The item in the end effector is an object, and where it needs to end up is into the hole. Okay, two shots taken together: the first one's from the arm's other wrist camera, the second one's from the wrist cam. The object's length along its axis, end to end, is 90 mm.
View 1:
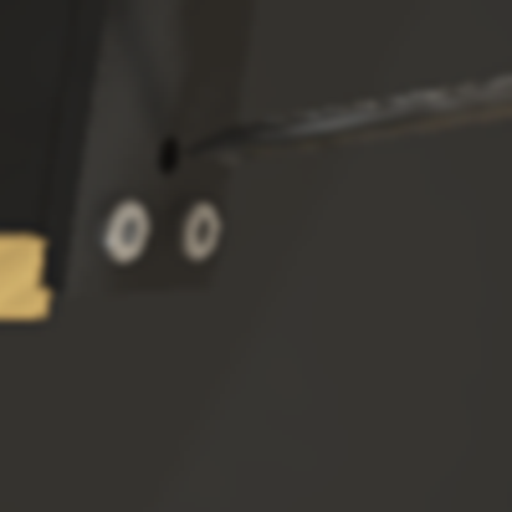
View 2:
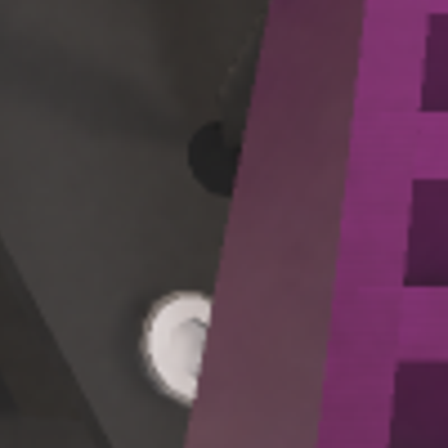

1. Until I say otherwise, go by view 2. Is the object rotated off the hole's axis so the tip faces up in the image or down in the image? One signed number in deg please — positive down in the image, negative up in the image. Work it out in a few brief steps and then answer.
Tip at (229, 143)
10 mm back along its center line: (276, 59)
If it were straight, that would be at (298, 130)
The difference has a component of 73.7 px up in the image
At about 23.76 px/mm, that's 73.7 / 23.76 = 3.1 mm
Its rear end leans asin(3.1 / 10) = 18° that way, so its tip points down in the image
Final answer: 18
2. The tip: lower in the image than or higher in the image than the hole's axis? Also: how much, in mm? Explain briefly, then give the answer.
Tip at (229, 143), hole at (222, 158)
Gap along the axis ≈ 1.4 mm
Pushed straight in, it lands at (220, 145)
Its miss has a component of 13.9 px up in the image
Scale that way ≈ 22.43 px/mm
Offset = 13.9 / 22.43 = 0.6 mm
Final answer: 0.6 mm higher
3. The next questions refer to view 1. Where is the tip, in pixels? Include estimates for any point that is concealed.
(185, 152)
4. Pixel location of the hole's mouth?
(169, 156)
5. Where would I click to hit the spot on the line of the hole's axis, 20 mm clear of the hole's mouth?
(379, 195)
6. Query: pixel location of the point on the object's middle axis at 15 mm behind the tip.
(349, 125)
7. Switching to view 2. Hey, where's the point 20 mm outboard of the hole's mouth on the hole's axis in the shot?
(367, 132)
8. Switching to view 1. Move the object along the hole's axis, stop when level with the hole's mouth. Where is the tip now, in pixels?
(171, 149)
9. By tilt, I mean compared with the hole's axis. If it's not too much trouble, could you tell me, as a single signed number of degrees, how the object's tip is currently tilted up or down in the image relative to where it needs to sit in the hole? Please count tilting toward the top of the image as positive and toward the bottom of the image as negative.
-17°
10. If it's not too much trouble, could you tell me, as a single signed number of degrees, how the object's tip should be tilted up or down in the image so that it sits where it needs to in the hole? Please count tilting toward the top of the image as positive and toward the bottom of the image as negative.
+17°
